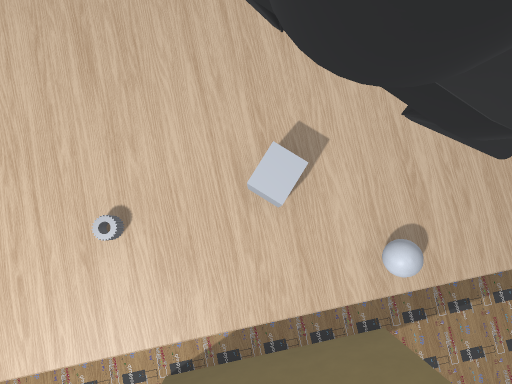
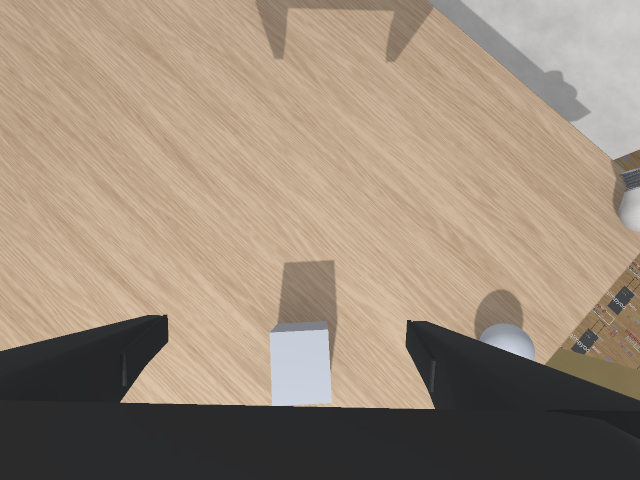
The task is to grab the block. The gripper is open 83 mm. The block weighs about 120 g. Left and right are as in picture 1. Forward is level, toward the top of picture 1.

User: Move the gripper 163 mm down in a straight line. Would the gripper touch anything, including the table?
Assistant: No.
